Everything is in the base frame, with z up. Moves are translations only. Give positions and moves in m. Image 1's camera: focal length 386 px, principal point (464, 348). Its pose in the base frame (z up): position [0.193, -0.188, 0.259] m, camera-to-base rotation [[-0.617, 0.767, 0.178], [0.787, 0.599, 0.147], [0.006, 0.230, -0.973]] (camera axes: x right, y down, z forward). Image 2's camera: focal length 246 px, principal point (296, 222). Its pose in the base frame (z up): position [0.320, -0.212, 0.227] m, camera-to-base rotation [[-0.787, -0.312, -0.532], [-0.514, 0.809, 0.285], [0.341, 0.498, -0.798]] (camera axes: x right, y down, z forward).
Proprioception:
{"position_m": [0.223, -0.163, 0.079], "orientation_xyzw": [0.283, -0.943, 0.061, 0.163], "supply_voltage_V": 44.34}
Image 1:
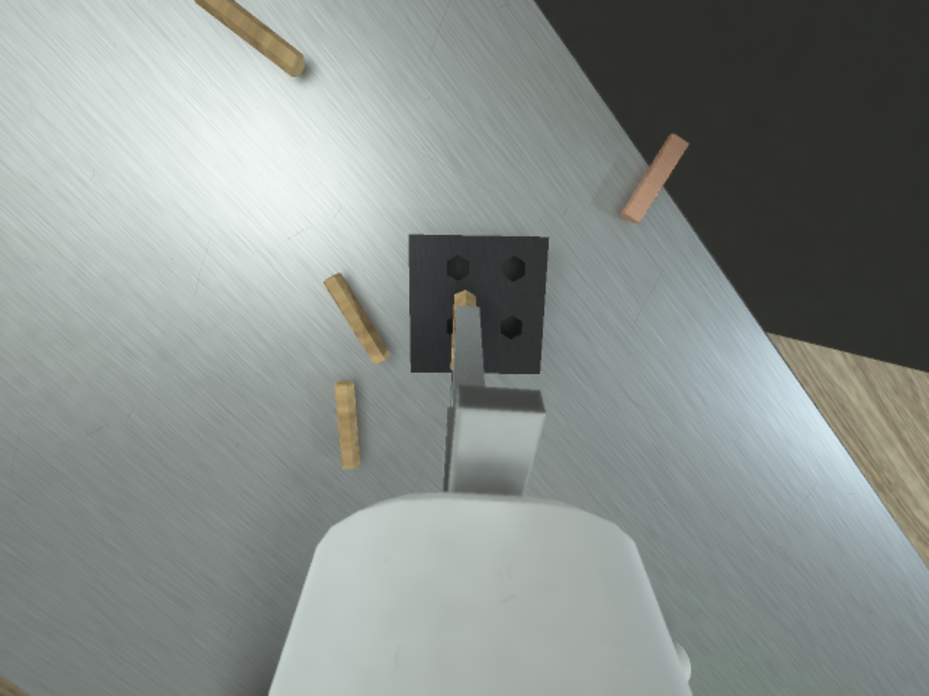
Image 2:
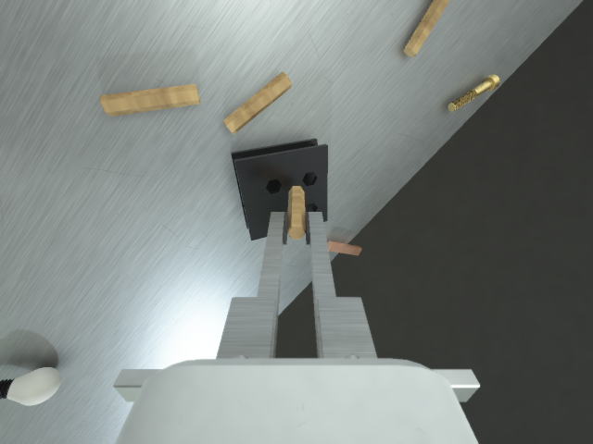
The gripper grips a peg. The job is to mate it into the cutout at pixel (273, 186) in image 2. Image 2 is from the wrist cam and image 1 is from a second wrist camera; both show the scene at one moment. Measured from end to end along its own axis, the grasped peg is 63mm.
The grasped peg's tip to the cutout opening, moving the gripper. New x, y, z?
[0.239, -0.156, 0.068]
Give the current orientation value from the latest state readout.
[0.283, -0.943, 0.061, 0.163]
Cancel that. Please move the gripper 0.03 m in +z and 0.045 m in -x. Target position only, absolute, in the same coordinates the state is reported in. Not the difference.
[0.178, -0.163, 0.109]
